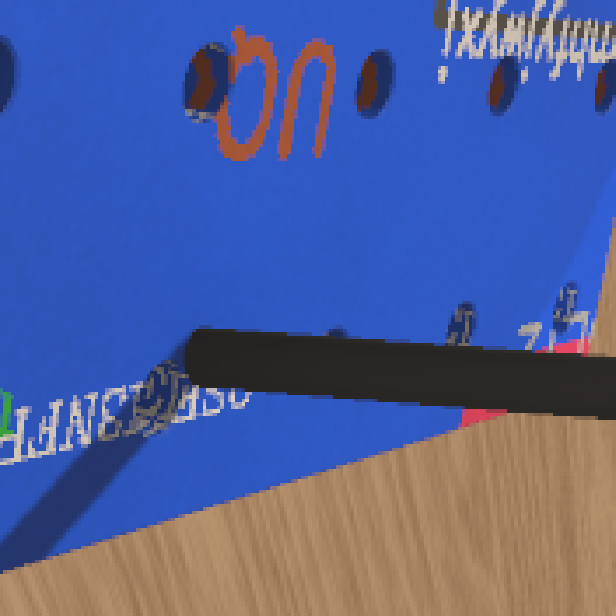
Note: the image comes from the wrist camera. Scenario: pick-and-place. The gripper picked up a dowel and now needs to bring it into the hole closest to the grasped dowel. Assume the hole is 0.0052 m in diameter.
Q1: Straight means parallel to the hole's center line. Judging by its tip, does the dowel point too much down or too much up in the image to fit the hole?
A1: down

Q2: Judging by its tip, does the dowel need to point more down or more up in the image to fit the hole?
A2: up

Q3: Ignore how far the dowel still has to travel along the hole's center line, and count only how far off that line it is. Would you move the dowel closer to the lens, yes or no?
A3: Yes

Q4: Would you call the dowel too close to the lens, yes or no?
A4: No

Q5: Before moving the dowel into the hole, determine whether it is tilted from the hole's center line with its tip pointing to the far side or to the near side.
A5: Far side

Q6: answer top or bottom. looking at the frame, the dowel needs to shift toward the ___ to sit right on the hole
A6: bottom

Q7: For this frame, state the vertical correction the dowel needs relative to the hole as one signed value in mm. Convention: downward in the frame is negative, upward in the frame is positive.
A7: -3 mm

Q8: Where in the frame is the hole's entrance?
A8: [162, 400]

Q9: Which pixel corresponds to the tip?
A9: [202, 357]

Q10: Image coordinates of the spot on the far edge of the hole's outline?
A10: [182, 405]

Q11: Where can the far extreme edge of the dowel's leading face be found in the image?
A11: [219, 362]

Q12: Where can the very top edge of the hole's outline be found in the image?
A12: [174, 363]

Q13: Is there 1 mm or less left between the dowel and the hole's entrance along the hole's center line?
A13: Yes

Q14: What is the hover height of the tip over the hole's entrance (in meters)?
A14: 0.001

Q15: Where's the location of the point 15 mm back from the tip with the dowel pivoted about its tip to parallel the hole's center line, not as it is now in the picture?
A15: [401, 414]

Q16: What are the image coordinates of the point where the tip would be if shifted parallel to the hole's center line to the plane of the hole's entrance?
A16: [195, 355]
